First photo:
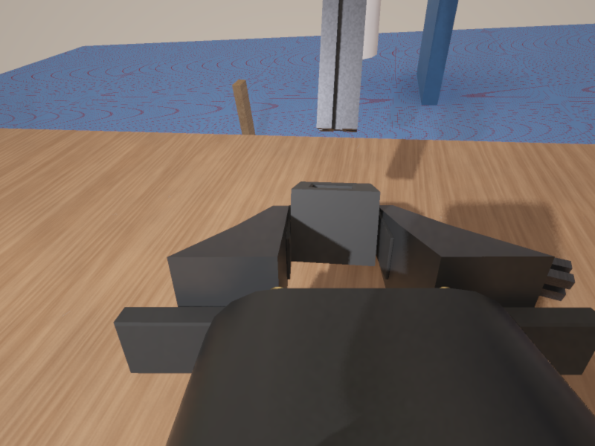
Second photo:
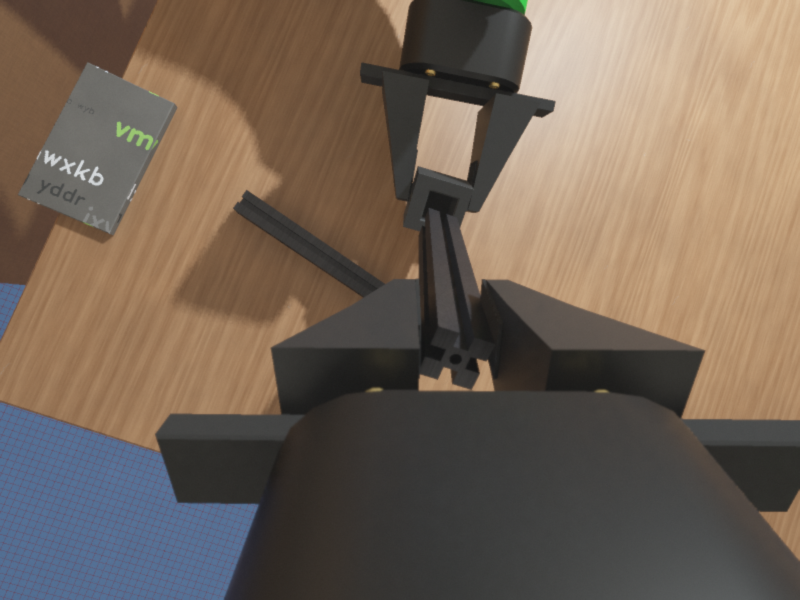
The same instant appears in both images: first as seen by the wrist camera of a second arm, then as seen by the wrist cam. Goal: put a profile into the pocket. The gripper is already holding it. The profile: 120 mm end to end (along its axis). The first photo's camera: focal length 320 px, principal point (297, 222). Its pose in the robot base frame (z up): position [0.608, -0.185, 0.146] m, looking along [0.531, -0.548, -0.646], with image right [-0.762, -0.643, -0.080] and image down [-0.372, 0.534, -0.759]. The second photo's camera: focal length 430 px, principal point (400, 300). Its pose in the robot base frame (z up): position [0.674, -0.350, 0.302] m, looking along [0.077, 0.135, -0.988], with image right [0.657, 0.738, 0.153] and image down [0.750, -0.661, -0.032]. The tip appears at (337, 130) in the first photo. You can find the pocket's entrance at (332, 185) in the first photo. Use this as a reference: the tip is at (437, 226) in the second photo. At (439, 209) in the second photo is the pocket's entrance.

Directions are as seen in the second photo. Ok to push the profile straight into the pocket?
No. Twist the profile 3° anticlockwise, as seen from its back end. Move the profile 2.2 mm to the right and 3.8 mm toward the top of the picture. Then guide it straight in.
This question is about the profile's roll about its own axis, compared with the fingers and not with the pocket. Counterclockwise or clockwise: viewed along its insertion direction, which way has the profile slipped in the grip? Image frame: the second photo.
It has slipped clockwise in the grip.
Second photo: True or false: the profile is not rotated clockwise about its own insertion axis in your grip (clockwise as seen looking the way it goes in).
False
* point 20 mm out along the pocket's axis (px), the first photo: (334, 132)
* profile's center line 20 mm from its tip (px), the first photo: (340, 75)
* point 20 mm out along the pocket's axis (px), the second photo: (442, 218)
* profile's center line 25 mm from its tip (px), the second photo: (439, 242)
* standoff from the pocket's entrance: 21.2 mm
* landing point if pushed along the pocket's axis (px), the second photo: (435, 216)
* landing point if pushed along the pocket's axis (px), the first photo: (335, 184)
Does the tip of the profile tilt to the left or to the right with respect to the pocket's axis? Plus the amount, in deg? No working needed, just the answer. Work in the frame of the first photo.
1° left
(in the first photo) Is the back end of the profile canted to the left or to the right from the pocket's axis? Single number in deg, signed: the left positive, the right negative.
-1
